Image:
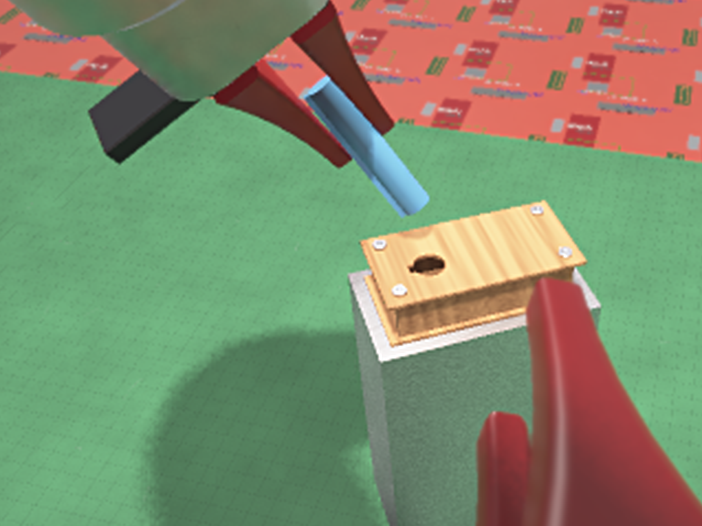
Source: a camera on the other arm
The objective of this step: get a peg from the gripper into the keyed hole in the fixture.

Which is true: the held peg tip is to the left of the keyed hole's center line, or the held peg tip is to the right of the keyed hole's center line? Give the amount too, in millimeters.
3.1 mm left
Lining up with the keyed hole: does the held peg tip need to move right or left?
Right
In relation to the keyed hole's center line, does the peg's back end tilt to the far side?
Yes
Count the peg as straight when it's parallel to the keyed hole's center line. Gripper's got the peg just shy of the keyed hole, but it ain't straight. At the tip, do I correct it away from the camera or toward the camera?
Away
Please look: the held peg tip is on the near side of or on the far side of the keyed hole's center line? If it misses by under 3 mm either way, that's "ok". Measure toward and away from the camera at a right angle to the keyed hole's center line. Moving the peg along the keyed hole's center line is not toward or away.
Far side
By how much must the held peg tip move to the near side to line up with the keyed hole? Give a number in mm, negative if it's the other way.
13.2
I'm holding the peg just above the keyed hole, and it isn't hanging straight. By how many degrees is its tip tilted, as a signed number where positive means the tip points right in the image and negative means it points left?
33°
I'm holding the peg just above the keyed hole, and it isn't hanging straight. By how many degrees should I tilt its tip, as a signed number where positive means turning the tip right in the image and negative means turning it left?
-33°
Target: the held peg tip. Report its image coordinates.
(417,205)
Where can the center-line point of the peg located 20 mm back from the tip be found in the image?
(380,159)
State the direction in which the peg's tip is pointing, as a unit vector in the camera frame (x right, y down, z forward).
[0.56, 0.68, 0.48]
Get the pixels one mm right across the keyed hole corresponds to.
3.0
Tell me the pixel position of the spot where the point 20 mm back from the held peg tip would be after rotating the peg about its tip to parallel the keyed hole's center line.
(414,153)
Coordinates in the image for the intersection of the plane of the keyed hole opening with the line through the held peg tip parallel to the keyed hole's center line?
(418,240)
